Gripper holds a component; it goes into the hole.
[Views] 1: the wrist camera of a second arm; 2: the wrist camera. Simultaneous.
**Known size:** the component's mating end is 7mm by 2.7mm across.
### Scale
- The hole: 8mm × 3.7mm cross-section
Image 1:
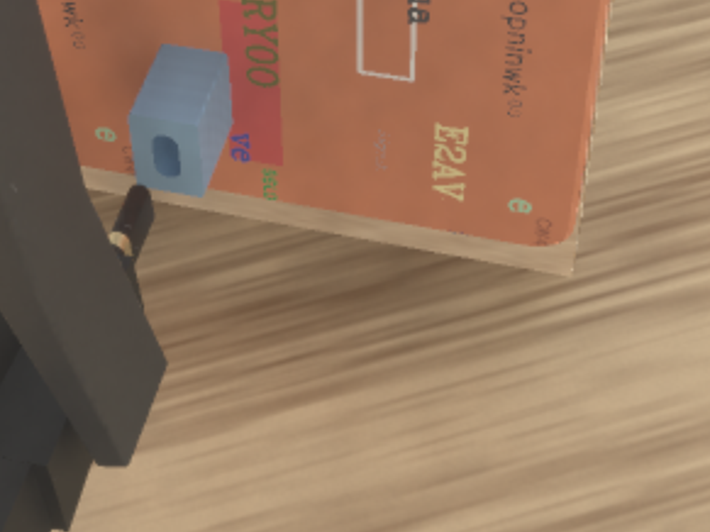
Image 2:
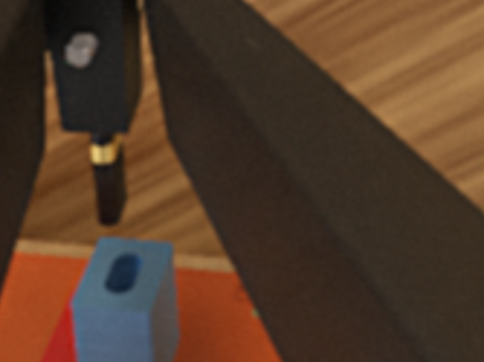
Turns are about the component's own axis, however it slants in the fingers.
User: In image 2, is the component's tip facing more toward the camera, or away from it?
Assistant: away

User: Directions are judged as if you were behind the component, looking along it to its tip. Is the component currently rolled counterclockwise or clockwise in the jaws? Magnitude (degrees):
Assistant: clockwise, 14°
